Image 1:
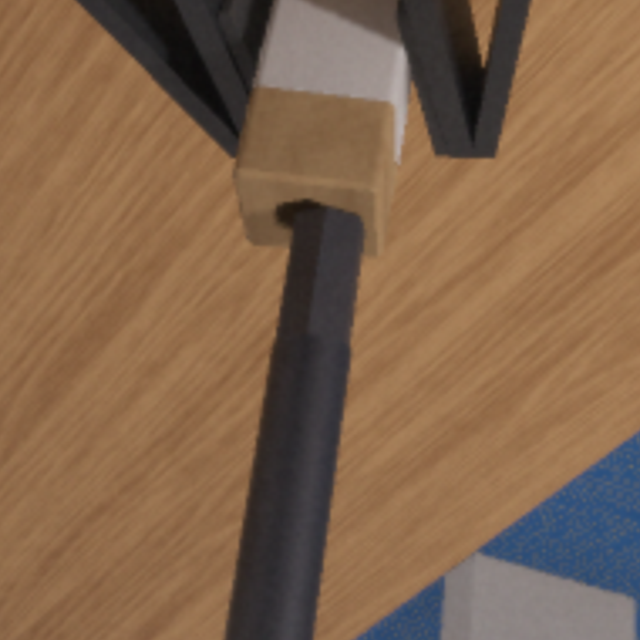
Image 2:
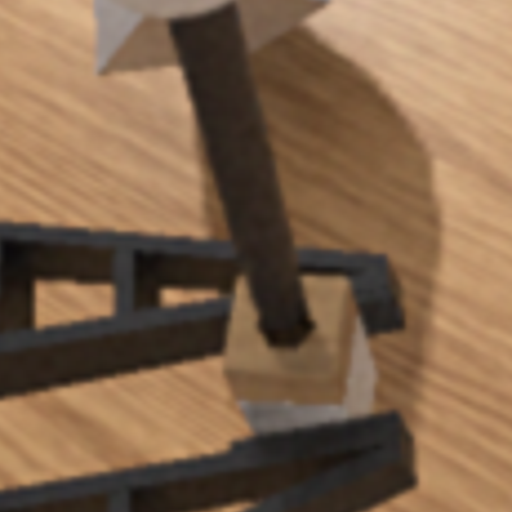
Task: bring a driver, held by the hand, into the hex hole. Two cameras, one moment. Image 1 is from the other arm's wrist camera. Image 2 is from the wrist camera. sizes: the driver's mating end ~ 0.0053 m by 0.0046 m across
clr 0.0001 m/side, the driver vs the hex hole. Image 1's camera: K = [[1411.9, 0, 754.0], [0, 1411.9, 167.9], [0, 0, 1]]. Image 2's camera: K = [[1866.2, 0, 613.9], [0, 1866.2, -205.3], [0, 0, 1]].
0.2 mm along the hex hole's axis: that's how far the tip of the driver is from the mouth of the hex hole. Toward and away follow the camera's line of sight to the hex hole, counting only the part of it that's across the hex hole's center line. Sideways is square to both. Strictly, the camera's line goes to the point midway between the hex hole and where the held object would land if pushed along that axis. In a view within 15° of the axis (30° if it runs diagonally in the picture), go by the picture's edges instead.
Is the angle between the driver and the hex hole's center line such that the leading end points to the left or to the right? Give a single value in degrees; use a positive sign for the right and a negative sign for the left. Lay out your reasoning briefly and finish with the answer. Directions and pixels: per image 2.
Leading end at (280,307)
30 mm back along its center line: (240,156)
If it were straight, that would be at (226,166)
The difference has a component of 16.5 px to the right
At about 12.36 px/mm, that's 16.5 / 12.36 = 1.3 mm
Its rear end leans asin(1.3 / 30) = 2° that way, so its leading end points to the left
Final answer: -2
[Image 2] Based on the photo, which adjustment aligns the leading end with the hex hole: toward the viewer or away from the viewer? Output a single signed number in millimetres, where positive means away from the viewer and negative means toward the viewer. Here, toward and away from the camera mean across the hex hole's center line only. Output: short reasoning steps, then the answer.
Image 2: leading end at (280,307), hex hole at (286,324)
Image 1: leading end at (331,219), hex hole at (310,219)
Let g be the gap along the axis, d the offset away from image 2's camera, and s the offset to the right in image 2
s ≈ 0.1 mm
In image 2 it looks 1.7 mm out along the axis: 0.41 g + 0.91 d = 1.7
In image 1 it looks -0.2 mm out along the axis: 0.88 g - 0.28 d + 0.37 s = -0.2
Solving: g = 0.3 mm, d = 1.7 mm
Final answer: -1.7
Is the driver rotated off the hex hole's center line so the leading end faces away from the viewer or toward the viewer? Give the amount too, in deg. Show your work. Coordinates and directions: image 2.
If it were straight, the driver would be seen about 24° from end-on
It's seen about 25° from end-on
Its rear end leans 25 - 24 = 1° away from the viewer, so its leading end points toward the viewer
Final answer: Toward, 1°
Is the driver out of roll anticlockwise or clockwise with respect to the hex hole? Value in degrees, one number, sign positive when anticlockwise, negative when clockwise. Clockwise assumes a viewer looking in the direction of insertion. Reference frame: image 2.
4
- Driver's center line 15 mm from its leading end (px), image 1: (301,419)
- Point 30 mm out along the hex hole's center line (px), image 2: (232,185)
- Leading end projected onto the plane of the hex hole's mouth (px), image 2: (281,308)
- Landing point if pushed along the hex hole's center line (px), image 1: (332,216)
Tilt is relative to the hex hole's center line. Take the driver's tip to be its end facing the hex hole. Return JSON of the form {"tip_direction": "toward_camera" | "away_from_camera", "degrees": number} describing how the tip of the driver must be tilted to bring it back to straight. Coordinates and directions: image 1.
{"tip_direction": "away_from_camera", "degrees": 2}
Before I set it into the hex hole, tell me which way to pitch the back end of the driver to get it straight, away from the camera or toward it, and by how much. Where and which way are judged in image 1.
Toward the camera by 2°
